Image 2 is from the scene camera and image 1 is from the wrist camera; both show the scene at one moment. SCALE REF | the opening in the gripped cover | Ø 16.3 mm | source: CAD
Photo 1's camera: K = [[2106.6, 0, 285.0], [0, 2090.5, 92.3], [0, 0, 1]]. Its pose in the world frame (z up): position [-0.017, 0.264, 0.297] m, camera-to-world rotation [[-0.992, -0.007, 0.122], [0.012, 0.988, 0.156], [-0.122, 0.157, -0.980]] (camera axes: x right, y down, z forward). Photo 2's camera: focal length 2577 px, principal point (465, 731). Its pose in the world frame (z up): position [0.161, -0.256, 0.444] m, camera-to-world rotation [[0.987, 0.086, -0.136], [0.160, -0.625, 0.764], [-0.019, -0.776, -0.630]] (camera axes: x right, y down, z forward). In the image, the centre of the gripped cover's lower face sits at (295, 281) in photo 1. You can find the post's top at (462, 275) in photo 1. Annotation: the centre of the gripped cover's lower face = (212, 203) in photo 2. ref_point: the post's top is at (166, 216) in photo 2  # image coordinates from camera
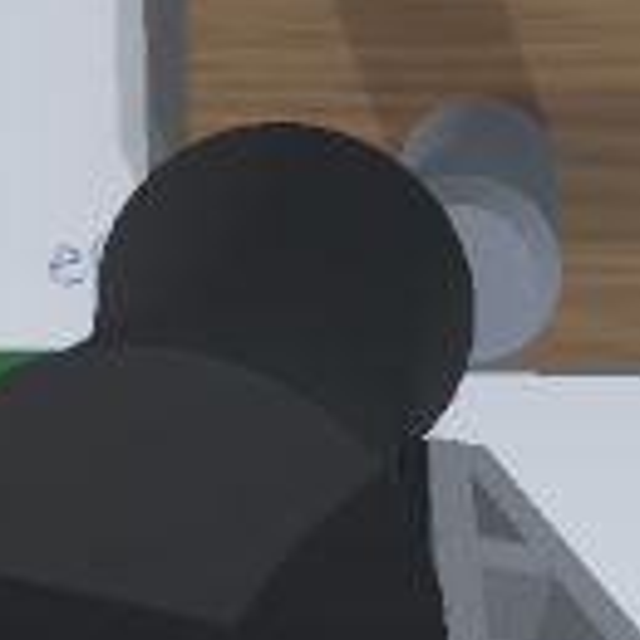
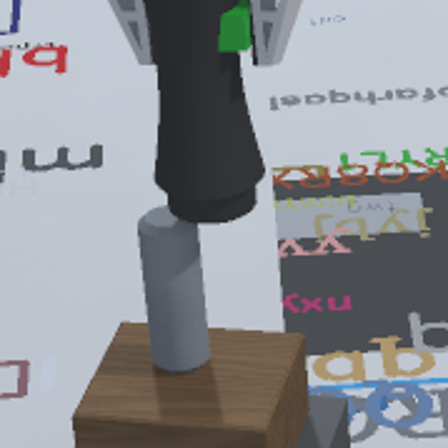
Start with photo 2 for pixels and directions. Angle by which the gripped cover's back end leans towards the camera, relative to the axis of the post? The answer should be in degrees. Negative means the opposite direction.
0

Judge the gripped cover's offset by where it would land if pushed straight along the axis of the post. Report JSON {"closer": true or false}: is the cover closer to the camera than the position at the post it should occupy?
{"closer": true}

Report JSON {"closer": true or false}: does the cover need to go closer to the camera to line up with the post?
{"closer": false}

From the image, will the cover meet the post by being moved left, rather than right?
Yes

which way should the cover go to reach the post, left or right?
left

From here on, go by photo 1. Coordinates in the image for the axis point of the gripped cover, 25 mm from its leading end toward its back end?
(254, 377)

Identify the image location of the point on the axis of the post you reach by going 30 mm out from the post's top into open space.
(443, 391)

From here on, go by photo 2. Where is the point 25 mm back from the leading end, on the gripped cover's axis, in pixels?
(203, 109)

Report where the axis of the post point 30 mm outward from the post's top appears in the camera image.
(155, 104)

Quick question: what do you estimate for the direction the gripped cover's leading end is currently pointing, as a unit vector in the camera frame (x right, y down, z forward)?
[0.03, 0.78, 0.63]

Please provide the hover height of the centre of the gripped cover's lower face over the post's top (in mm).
4.4

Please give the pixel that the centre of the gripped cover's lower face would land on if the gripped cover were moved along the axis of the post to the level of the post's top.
(214, 219)

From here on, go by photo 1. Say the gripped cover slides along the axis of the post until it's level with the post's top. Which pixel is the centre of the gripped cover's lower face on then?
(302, 268)

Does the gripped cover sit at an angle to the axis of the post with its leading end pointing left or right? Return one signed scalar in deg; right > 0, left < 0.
-1
